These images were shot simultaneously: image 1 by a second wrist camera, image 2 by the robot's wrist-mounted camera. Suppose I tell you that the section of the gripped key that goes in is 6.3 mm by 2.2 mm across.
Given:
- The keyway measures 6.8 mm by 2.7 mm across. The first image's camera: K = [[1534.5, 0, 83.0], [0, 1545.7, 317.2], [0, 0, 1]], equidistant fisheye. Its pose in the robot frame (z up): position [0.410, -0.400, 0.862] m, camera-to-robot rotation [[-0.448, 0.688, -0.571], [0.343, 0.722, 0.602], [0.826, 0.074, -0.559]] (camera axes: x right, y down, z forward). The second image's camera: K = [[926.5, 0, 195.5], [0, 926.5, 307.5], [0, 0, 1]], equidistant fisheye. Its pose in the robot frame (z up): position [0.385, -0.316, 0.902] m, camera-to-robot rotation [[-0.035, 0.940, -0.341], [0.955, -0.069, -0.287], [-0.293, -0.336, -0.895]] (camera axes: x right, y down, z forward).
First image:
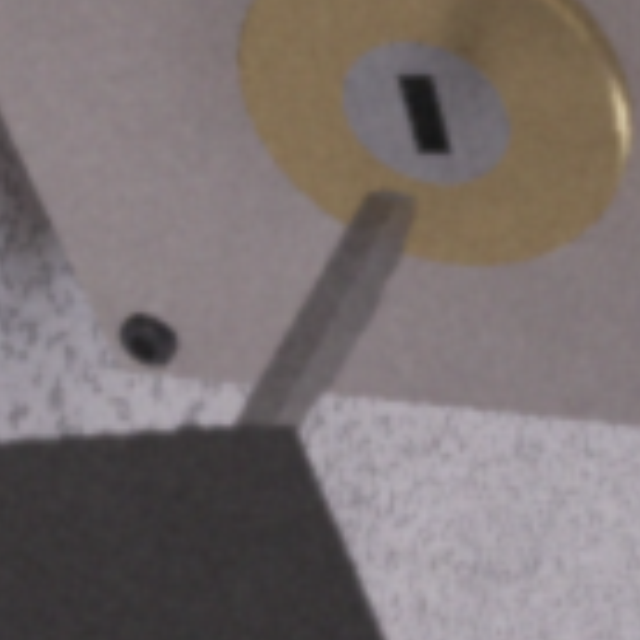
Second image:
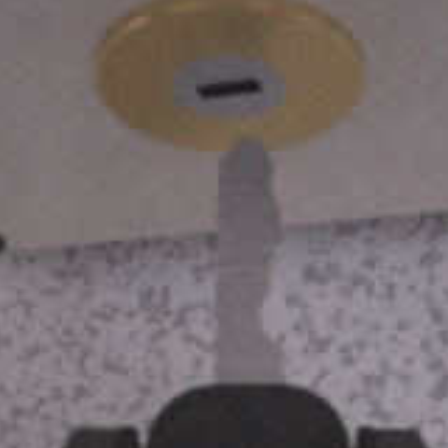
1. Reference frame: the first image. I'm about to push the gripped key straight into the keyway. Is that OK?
Not yet. Roll the gripped key 12 degrees counterclockwise, as seen from its back end. Move the gripped key 1.1 mm left and 2.0 mm toward the camera. Then push it straight in.
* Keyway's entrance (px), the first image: [425, 114]
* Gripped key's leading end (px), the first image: [399, 203]
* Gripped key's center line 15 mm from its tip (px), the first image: [313, 360]
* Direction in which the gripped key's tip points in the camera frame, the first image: [0.48, -0.68, 0.55]
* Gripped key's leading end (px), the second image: [250, 142]
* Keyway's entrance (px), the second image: [229, 88]
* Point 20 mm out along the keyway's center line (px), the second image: [225, 261]
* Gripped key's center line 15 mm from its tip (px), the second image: [249, 280]
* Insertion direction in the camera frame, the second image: [0.03, -0.94, 0.34]
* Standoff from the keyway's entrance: 6.8 mm
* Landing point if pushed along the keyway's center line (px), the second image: [250, 86]
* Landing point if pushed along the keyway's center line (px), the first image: [429, 141]
